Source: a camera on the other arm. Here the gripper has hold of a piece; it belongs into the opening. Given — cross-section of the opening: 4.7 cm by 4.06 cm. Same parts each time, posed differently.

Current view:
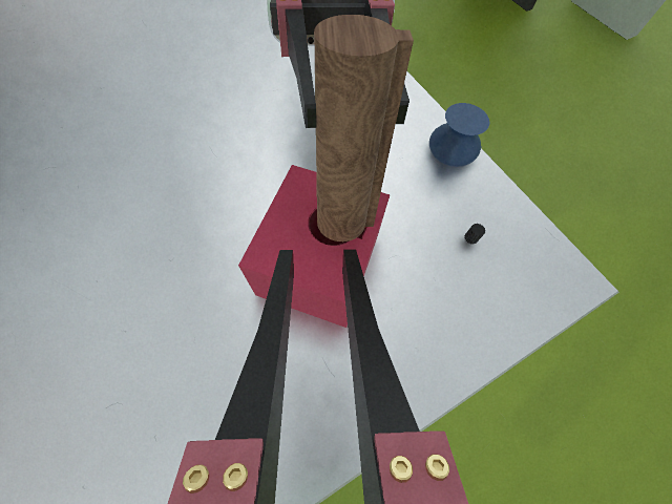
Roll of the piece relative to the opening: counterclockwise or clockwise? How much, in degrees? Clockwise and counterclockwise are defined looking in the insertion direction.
Counterclockwise, 22.0°

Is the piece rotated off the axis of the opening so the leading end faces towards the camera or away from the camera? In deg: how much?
Towards, 6.9°

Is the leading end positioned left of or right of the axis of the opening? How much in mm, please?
Right, 7 mm
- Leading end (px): (341, 222)
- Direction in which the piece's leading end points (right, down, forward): [-0.05, 0.54, 0.84]

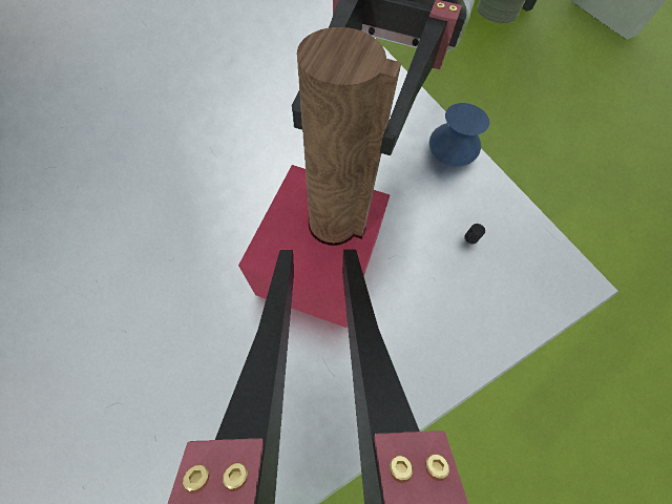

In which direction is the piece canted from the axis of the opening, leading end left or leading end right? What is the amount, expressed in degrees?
0.0°

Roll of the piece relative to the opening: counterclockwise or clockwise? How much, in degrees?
0.0°

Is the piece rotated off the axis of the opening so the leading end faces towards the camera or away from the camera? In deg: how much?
0.0°

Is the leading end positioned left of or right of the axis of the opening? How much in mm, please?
0 mm
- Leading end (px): (333, 221)
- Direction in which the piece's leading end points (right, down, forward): [-0.04, 0.43, 0.90]

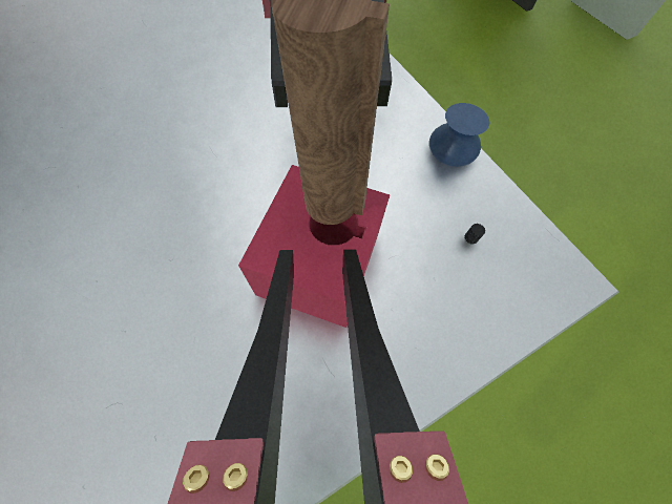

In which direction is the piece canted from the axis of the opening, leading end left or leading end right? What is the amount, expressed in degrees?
Right, 2.5°

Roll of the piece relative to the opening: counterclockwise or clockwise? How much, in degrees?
Counterclockwise, 4.2°

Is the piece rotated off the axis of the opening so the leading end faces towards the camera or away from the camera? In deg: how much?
Away, 1.0°

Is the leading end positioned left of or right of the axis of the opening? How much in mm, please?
Left, 3 mm
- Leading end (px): (330, 202)
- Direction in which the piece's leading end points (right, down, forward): [0.00, 0.42, 0.91]

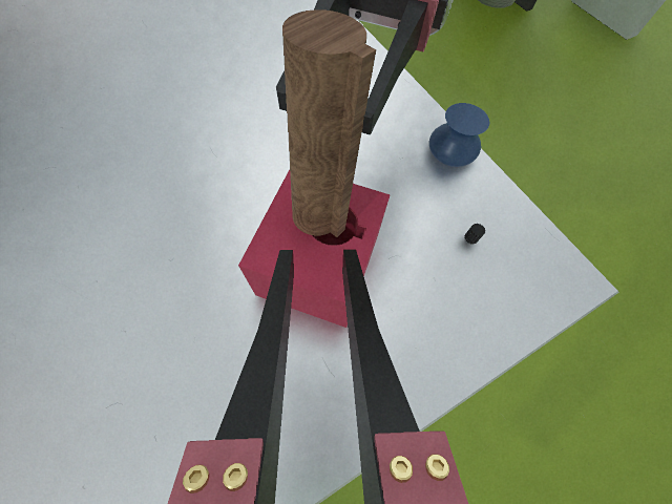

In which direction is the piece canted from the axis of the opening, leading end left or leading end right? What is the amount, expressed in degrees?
Left, 2.7°

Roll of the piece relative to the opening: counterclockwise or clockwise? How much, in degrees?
Clockwise, 20.3°

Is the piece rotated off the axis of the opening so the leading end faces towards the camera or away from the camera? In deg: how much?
Towards, 5.3°

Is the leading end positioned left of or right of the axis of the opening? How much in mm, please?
Left, 14 mm
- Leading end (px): (316, 215)
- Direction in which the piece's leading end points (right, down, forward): [-0.09, 0.51, 0.85]

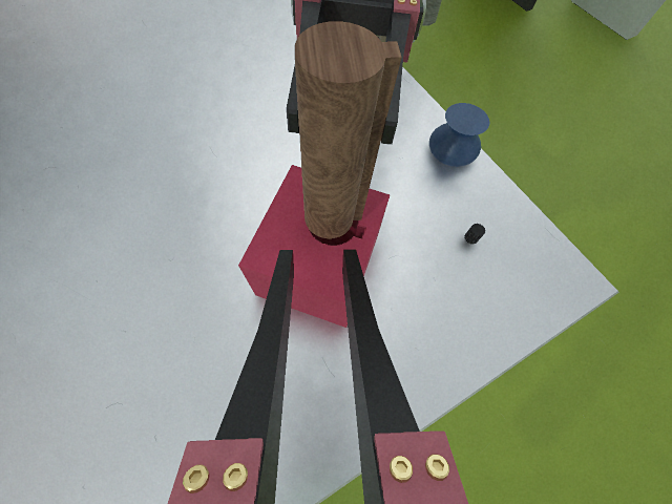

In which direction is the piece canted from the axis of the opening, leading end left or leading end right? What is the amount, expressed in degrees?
Left, 1.3°

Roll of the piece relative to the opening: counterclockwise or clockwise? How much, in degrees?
Counterclockwise, 26.4°

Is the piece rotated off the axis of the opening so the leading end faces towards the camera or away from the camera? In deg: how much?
Away, 1.7°

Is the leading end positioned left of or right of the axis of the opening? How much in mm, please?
Left, 4 mm
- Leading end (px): (329, 217)
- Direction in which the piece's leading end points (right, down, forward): [-0.06, 0.40, 0.91]
